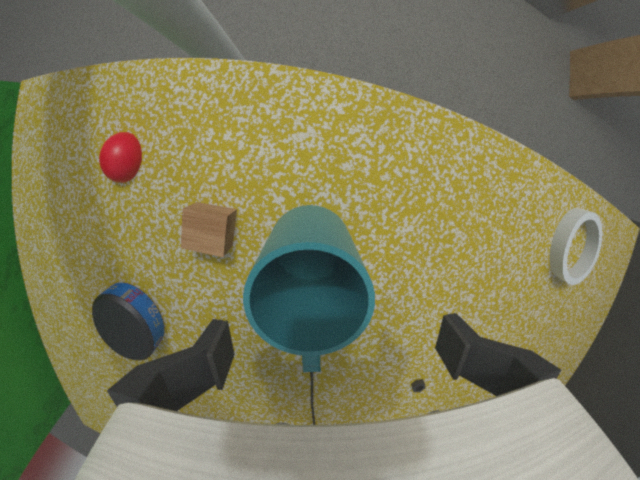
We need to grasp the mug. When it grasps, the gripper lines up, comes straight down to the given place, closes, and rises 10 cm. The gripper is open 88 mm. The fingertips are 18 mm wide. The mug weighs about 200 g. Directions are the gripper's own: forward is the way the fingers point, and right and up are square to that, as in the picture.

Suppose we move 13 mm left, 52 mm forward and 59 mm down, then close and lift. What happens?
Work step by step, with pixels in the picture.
Open fingertips: [245, 358] and [373, 357]
Their height above the table: 79 mm
Way in: clear.
The fingers overlap it by 8 mm from their tips.
Width at the pads: 11 mm
Once gripped, the pads press on it head-on.
Weight: about 200 g
Center of mass: [309, 273], 49 mm horizontally from the middle of where it's gripped
The pads can hold that.
Answer: It's held firmly, and lifts cleanly.

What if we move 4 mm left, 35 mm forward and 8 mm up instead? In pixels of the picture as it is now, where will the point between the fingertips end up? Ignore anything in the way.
[325, 283]

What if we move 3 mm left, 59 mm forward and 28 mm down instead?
[324, 317]

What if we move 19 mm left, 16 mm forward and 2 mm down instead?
[293, 320]

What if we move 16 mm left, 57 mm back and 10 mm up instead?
[290, 457]
